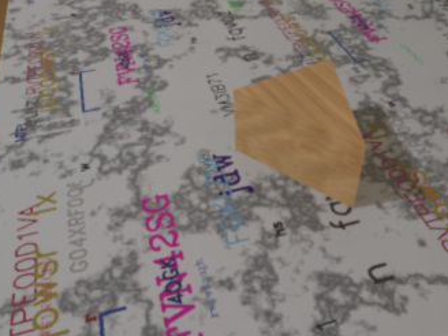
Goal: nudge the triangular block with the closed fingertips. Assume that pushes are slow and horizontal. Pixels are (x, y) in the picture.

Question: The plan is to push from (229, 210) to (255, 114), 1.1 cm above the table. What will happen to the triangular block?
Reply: It slides, and turns clockwise by about 35° (seen from above).
